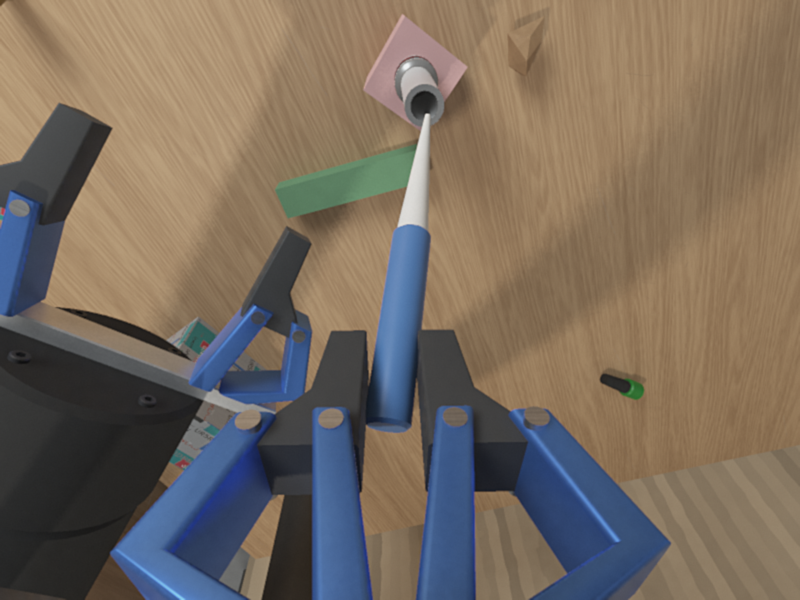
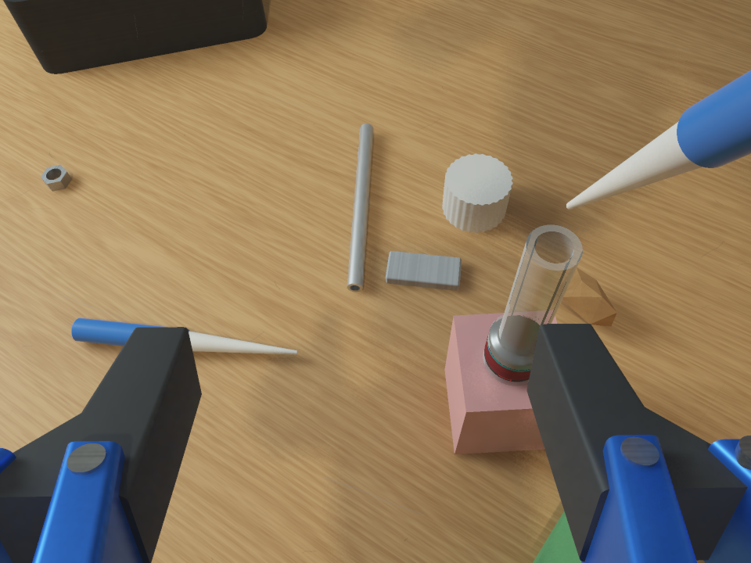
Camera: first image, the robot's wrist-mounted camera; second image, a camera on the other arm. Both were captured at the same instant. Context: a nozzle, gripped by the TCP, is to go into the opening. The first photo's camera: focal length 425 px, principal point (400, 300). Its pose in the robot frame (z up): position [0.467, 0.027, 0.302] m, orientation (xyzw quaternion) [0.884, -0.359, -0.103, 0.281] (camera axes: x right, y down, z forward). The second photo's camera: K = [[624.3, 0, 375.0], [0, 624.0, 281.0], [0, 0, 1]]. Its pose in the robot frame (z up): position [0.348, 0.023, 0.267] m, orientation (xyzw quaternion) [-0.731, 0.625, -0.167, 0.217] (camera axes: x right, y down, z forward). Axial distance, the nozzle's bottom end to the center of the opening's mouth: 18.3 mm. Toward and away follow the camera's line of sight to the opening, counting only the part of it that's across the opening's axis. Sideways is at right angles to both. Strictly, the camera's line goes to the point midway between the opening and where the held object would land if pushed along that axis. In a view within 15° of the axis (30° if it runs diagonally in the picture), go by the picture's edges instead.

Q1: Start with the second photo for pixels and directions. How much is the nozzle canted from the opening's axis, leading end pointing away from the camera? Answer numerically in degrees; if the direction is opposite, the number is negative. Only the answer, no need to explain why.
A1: 20

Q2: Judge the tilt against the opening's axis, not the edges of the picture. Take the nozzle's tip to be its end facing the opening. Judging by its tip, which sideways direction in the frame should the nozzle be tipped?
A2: Right

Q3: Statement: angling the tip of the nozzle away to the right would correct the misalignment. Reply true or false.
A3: true

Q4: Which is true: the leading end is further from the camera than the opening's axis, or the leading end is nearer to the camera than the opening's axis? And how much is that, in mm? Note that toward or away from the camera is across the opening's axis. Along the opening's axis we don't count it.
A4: 0.0 mm
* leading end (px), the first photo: (427, 116)
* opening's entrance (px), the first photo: (424, 106)
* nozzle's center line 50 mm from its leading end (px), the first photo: (413, 226)
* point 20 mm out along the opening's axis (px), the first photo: (428, 117)
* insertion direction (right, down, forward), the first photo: [-0.02, -0.57, 0.82]
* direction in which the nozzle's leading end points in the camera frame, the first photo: [0.12, -0.87, 0.48]
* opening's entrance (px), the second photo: (554, 247)
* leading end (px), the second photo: (569, 205)
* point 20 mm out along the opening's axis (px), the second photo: (571, 201)
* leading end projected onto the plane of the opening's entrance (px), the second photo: (554, 247)
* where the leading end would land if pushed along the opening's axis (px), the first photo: (424, 106)

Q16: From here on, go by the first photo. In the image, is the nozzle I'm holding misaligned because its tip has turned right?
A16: Yes

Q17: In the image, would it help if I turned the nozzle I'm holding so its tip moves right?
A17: No
